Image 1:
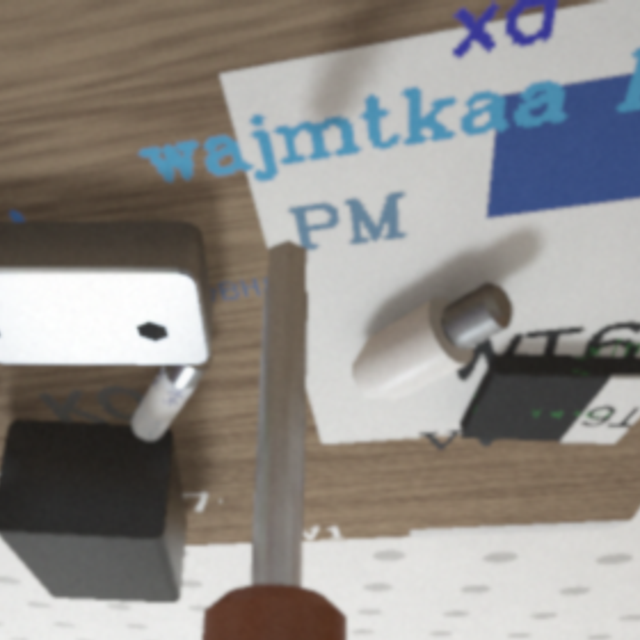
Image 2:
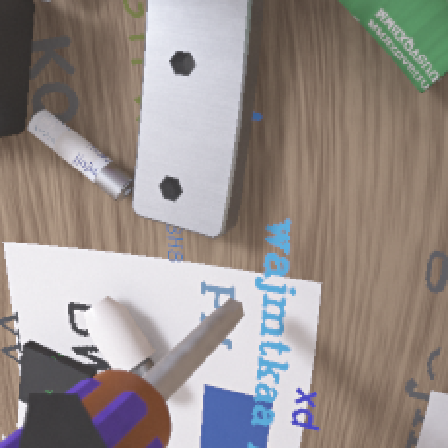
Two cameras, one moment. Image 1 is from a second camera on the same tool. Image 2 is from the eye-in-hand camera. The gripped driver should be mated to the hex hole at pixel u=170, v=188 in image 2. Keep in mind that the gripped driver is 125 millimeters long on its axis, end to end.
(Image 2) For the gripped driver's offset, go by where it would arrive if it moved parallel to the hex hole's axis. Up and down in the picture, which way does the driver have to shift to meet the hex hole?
Up
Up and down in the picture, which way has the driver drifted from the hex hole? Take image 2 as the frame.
Down
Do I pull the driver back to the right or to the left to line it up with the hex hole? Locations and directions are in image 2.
left
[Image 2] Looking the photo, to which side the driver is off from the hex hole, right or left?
Right
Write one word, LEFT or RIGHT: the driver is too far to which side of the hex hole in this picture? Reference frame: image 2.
RIGHT
